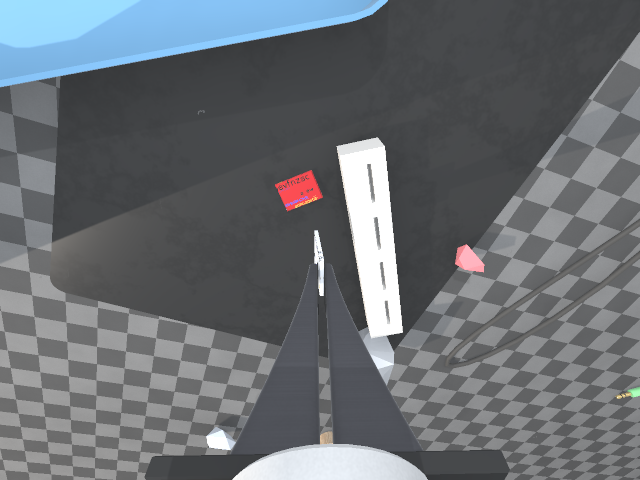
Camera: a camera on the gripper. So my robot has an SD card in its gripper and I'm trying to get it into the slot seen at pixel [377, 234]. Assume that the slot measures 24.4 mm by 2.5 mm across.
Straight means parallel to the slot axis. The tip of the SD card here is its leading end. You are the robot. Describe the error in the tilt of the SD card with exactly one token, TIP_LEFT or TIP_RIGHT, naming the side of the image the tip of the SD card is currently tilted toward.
TIP_LEFT

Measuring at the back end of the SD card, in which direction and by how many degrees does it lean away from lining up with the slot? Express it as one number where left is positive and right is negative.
-3°

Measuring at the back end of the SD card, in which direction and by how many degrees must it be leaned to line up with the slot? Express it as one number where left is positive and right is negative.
+3°

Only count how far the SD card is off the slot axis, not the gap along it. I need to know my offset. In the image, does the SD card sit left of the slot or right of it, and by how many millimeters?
Left of it, 39.1 mm

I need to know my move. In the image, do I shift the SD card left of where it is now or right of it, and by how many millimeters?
Right of it, 39.1 mm

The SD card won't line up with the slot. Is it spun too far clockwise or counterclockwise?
It's spun 11° too far clockwise.

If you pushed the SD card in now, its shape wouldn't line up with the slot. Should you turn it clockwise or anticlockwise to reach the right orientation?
Turn it anticlockwise.

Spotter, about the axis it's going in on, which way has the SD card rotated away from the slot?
Clockwise
